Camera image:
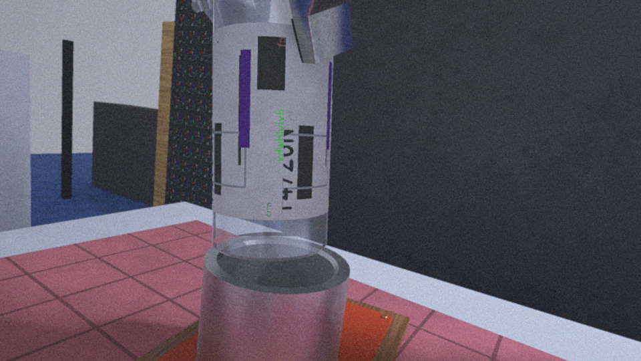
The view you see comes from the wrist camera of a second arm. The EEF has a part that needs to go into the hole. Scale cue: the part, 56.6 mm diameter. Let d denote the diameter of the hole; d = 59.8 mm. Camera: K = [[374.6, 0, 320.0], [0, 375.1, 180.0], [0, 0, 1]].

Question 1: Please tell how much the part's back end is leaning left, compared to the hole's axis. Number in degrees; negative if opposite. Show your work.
Bottom at (270,244)
50 mm back along its center line: (272,144)
If it were straight, that would be at (280,145)
The difference has a component of 8.6 px left
At about 2.07 px/mm, that's 8.6 / 2.07 = 4.2 mm
Its back end leans asin(4.2 / 50) = 5° that way, so its bottom points right
So: 5
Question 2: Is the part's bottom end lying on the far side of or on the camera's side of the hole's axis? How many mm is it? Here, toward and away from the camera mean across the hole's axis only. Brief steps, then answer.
Bottom at (270,244), hole at (278,259)
Gap along the axis ≈ 10.5 mm
Pushed straight in, it lands at (268,264)
Its miss has a component of 5.2 px towards the camera
Scale that way ≈ 0.75 px/mm
Offset = 5.2 / 0.75 = 6.9 mm
So: camera's side, 6.9 mm
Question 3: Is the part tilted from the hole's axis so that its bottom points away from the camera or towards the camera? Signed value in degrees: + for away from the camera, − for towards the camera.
-4
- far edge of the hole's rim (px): (280,241)
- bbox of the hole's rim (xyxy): [220, 240, 334, 285]
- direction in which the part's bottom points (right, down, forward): [-0.03, 0.99, 0.10]
